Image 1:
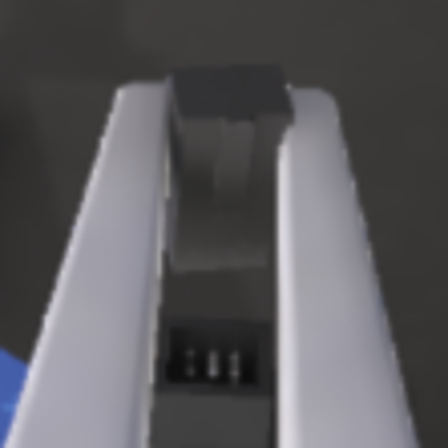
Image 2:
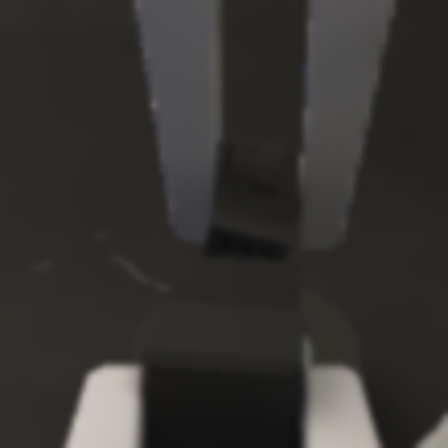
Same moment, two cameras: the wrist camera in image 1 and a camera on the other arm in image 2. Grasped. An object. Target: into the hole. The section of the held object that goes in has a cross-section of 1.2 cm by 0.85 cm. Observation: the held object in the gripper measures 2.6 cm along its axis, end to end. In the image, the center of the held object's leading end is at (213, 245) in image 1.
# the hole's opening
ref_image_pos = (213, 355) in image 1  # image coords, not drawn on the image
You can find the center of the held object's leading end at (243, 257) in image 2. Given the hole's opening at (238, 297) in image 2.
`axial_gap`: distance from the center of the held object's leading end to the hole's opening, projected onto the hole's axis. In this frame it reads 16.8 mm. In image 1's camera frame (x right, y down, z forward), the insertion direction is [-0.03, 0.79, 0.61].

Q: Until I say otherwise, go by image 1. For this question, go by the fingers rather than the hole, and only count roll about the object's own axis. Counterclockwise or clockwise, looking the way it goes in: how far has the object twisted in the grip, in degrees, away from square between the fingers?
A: counterclockwise, 11.0 degrees
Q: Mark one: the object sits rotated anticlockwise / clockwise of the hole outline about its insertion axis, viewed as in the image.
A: anticlockwise
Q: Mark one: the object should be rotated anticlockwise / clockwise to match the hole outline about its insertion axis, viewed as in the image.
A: clockwise
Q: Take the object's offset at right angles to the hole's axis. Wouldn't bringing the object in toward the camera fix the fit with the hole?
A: Yes
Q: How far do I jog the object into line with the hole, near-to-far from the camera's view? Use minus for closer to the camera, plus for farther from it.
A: -4.6 mm
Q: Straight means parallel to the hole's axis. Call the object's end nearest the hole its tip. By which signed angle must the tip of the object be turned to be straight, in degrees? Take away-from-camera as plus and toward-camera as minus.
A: +2.1°
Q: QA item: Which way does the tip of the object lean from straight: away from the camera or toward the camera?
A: The tip leans 2.1° toward the camera.
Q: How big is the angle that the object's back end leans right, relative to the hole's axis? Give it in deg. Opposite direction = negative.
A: 2.8
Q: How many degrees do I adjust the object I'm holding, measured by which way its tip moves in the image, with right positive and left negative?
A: 2.8°
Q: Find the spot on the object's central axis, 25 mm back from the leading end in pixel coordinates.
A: (230, 99)
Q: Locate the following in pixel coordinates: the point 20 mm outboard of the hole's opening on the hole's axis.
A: (218, 257)
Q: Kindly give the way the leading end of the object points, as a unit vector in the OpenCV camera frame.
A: [-0.08, 0.81, 0.58]
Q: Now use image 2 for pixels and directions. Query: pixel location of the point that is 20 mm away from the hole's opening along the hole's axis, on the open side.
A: (251, 218)
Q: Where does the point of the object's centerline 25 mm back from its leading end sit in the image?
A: (265, 177)
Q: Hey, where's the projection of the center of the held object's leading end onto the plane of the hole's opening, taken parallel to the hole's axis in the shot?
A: (232, 325)
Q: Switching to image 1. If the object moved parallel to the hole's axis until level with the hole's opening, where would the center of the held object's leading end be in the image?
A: (209, 326)
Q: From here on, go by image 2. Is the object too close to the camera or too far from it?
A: Too far
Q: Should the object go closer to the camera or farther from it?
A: Closer
